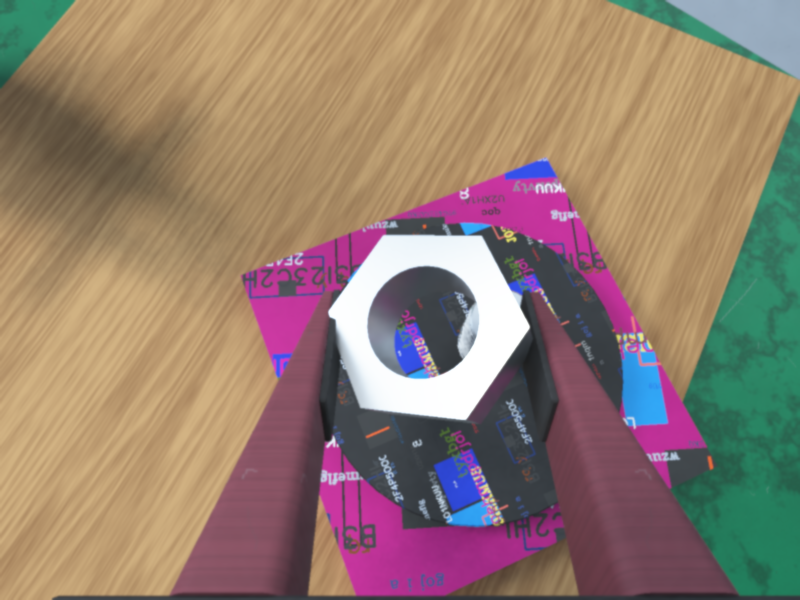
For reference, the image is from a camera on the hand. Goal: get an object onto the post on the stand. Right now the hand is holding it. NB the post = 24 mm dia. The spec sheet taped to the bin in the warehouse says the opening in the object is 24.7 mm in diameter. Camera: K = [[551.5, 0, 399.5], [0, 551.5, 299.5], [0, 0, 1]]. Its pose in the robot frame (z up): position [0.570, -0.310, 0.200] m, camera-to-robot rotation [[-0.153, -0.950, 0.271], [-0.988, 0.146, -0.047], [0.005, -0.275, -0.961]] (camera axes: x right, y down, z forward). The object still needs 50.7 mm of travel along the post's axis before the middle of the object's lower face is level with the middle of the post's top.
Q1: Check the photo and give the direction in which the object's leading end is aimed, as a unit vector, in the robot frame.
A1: [-0.04, -0.29, -0.96]

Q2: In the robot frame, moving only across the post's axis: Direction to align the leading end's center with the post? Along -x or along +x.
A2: +x

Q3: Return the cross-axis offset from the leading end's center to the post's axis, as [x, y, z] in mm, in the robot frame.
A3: [13.2, -27.8, 0.0]

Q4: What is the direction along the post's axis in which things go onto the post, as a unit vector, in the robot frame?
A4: [0.00, 0.00, -1.00]

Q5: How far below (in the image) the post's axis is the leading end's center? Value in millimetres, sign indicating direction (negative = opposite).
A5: +17.3

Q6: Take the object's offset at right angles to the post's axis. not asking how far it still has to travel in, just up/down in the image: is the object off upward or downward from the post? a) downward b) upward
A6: a

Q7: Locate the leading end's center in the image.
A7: (442, 339)

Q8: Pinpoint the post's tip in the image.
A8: (503, 320)

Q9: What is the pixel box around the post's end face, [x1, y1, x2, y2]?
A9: [472, 290, 535, 351]

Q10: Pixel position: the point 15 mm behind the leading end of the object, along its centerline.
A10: (427, 326)

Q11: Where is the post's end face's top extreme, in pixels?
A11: (502, 290)

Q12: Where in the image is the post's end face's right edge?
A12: (535, 320)

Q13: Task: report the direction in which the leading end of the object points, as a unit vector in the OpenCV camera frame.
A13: [0.29, 0.26, 0.92]

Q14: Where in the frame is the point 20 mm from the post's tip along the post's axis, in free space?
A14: (515, 304)

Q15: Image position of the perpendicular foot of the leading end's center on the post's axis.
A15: (540, 272)

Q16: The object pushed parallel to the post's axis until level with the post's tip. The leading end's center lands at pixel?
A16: (430, 370)
